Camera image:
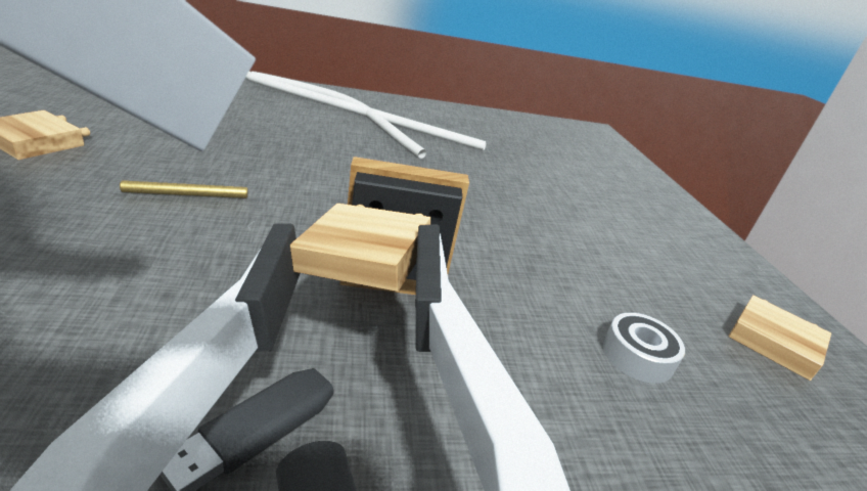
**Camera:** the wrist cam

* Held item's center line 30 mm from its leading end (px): [354, 255]

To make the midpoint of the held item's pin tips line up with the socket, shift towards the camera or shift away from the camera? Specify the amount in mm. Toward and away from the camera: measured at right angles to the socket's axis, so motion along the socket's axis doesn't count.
Away, 1 mm
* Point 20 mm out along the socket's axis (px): [403, 240]
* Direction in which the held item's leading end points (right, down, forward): [0.29, -0.46, 0.84]
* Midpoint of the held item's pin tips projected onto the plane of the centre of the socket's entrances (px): [391, 206]

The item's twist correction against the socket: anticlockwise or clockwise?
The twist correction is clockwise.
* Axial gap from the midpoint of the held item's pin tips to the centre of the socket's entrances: 6 mm

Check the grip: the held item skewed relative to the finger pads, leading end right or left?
Right
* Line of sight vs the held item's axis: 33.2°
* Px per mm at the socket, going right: 2.8
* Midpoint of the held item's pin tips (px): [390, 214]
